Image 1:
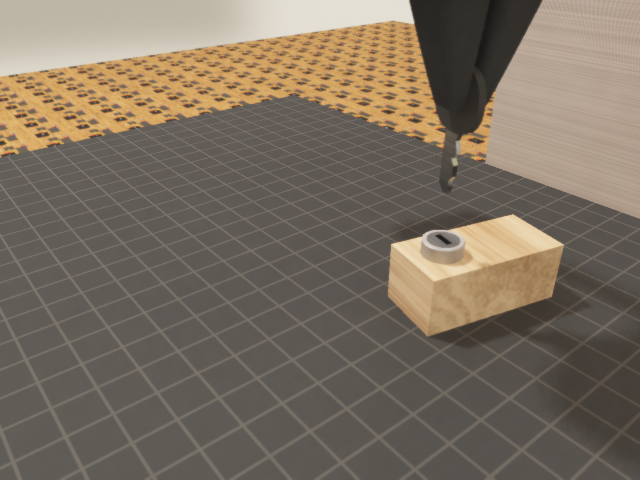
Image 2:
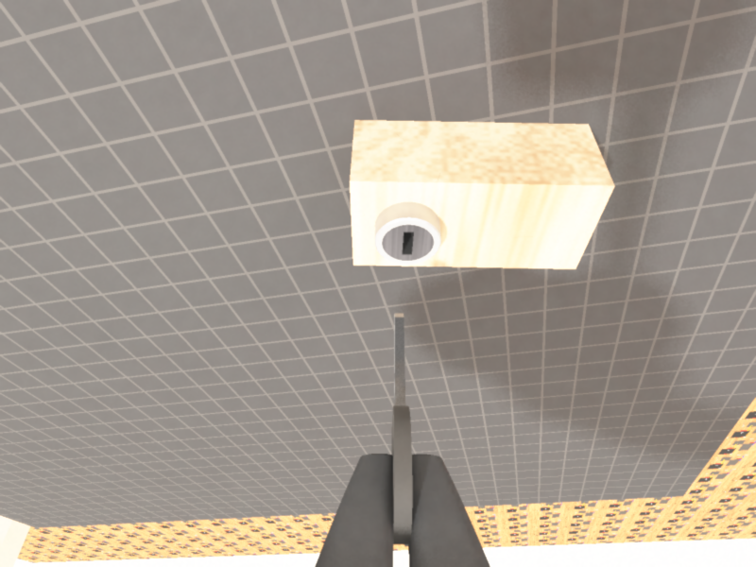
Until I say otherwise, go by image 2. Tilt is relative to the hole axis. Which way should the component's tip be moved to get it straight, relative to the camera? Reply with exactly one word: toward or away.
away

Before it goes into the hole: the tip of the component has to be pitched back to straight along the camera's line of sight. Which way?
Away from the lens

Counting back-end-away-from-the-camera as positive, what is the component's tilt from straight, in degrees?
2 degrees

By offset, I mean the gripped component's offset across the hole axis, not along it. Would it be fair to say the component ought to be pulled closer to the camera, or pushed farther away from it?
pulled

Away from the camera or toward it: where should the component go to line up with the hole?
Toward it

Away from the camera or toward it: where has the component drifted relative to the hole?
Away from it

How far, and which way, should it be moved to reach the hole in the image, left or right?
3 mm right

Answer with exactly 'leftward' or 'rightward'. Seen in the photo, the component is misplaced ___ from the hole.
leftward
